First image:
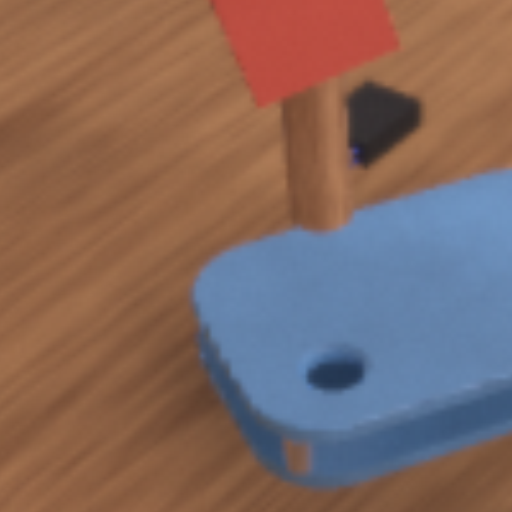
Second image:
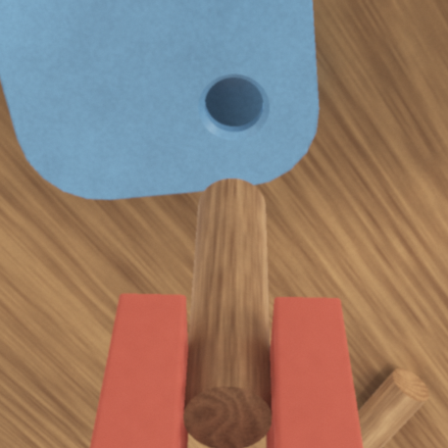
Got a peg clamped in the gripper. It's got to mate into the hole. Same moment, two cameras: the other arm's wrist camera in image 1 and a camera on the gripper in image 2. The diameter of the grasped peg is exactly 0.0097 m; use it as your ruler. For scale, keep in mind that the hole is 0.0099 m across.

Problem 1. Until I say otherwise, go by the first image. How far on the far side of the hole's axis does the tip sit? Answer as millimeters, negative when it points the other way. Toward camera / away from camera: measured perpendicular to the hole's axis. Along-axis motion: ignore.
0
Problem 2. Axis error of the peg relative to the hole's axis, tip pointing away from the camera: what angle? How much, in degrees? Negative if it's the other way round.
0.0
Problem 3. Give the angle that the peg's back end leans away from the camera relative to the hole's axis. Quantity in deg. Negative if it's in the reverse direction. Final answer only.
0.0
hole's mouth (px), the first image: (333, 366)
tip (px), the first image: (321, 213)
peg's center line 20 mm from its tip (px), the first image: (313, 105)
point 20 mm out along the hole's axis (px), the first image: (326, 271)
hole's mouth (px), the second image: (233, 108)
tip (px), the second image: (231, 207)
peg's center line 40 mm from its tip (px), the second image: (228, 398)
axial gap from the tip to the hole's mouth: 31 mm
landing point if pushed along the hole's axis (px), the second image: (233, 108)
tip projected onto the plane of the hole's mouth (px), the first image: (333, 366)
